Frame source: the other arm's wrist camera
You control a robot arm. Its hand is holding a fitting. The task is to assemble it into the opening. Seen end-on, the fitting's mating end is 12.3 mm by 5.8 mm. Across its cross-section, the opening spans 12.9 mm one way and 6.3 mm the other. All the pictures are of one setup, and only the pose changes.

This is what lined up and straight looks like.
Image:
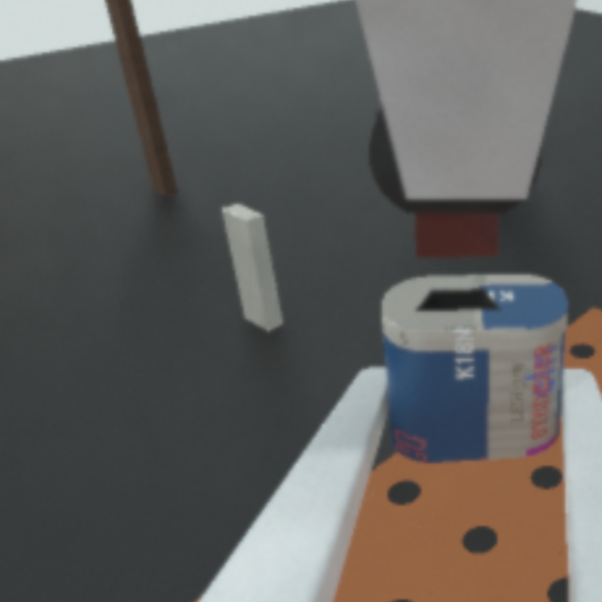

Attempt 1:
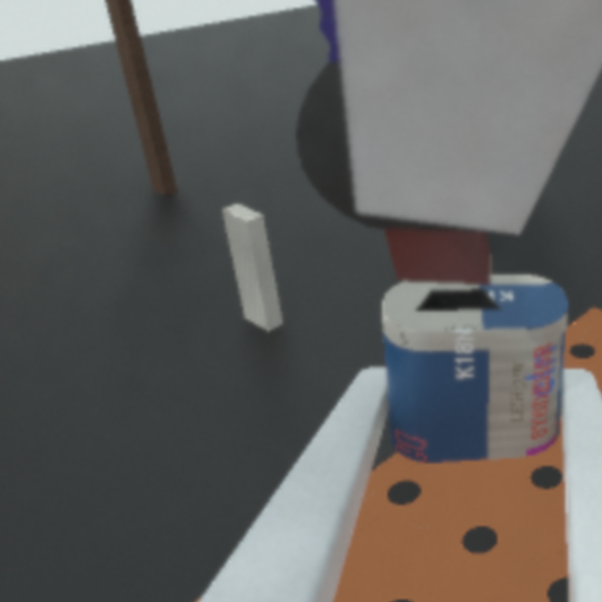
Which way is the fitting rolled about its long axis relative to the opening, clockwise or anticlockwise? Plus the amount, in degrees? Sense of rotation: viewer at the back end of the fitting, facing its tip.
clockwise, 23.5°

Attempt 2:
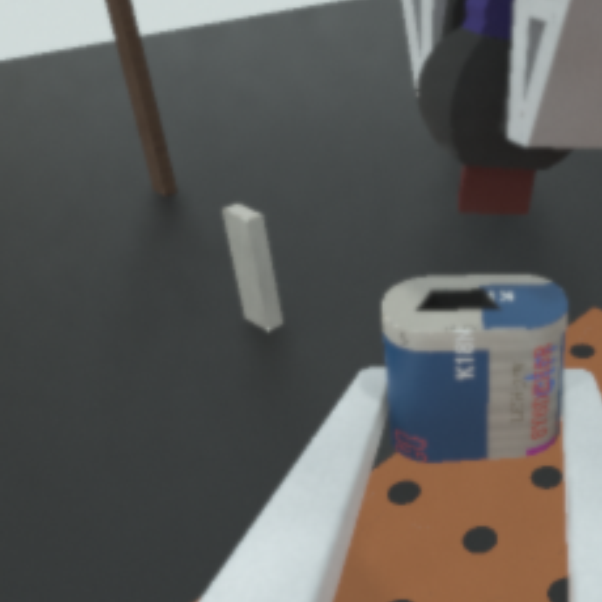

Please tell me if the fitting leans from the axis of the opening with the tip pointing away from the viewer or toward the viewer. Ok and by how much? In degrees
toward, 7.8°

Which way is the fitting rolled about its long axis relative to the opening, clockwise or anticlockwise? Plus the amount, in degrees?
anticlockwise, 21.2°

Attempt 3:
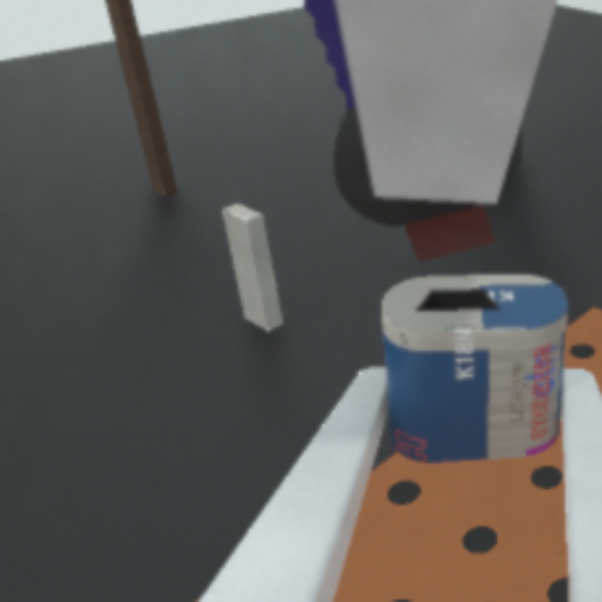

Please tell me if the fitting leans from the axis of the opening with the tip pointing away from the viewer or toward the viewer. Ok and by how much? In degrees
away, 7.1°

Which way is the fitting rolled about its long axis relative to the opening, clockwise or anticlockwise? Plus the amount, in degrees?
0.0°

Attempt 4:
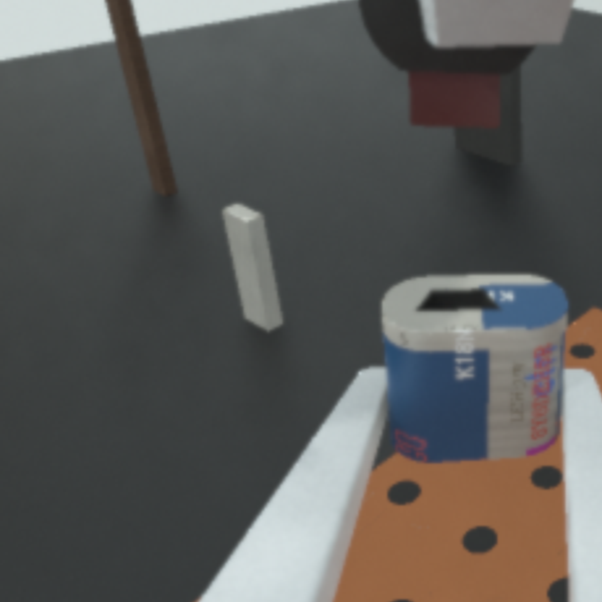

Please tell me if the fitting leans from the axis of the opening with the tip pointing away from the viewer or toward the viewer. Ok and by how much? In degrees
away, 0.1°

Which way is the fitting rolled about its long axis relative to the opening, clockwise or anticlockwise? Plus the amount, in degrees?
0.0°

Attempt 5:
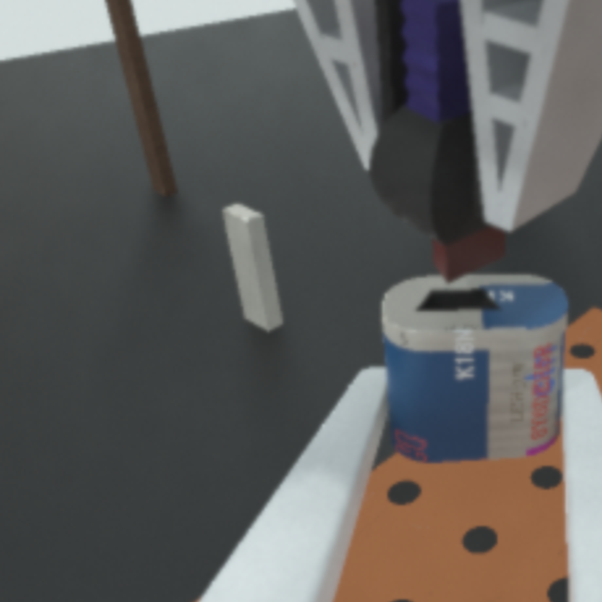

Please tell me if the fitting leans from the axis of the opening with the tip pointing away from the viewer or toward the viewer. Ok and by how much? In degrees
away, 4.5°

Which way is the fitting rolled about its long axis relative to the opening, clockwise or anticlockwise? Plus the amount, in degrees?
anticlockwise, 39.5°

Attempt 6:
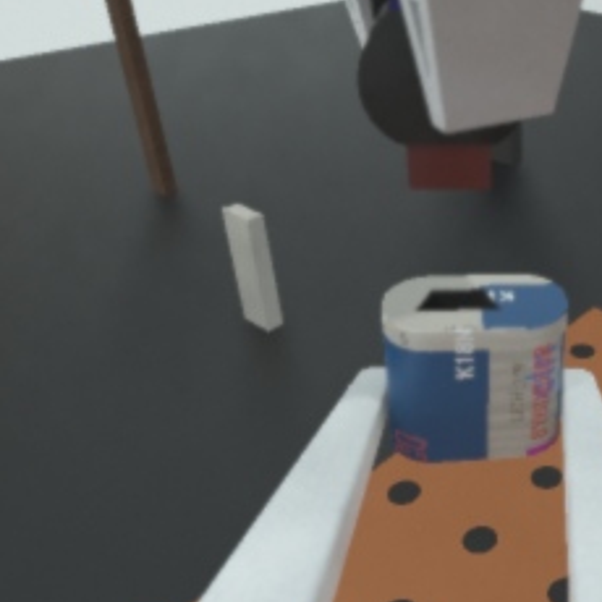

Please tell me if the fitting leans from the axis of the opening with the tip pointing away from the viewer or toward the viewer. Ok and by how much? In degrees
away, 2.1°

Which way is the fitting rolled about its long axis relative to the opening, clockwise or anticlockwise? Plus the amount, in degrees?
clockwise, 2.0°

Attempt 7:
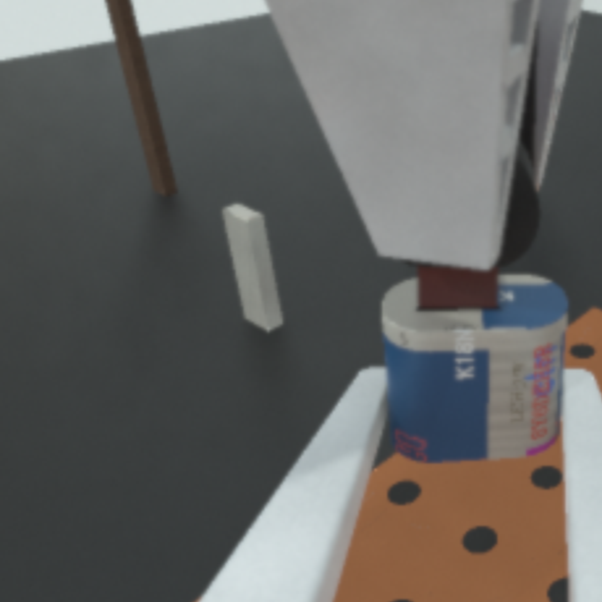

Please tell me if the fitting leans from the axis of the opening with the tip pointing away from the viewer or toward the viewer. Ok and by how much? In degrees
toward, 0.4°

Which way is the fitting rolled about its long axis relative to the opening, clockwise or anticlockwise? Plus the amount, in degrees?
clockwise, 1.0°
